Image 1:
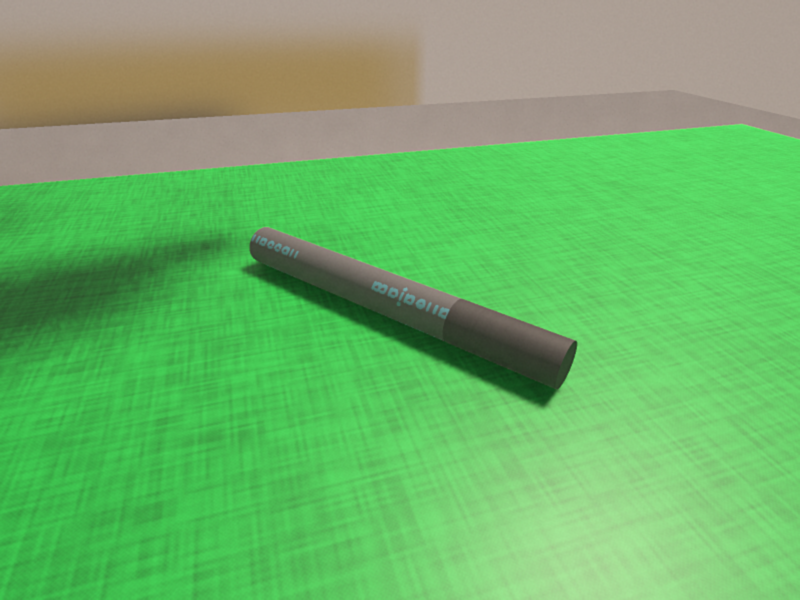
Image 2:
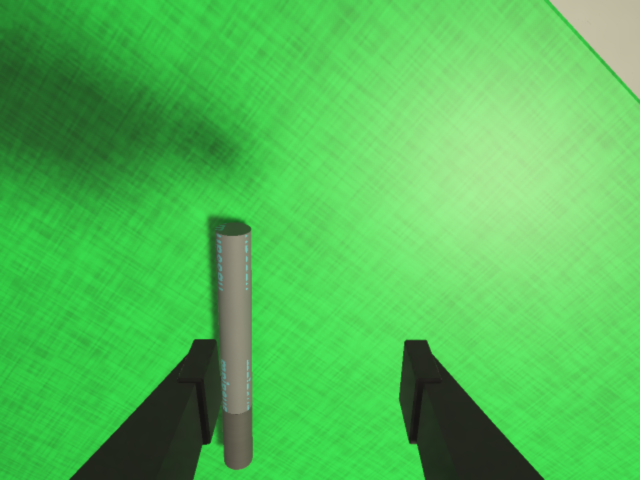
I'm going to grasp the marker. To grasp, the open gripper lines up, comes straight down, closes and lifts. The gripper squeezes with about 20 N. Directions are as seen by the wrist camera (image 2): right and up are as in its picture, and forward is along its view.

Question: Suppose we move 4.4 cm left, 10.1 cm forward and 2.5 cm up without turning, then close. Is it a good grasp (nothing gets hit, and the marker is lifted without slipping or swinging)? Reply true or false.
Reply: true

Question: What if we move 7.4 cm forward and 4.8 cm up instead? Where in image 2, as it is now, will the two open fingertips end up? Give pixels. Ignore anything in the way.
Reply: (260, 201) and (370, 202)

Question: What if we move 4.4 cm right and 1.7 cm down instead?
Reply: (395, 437) and (576, 437)

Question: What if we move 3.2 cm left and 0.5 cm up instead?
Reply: (90, 350) and (271, 351)
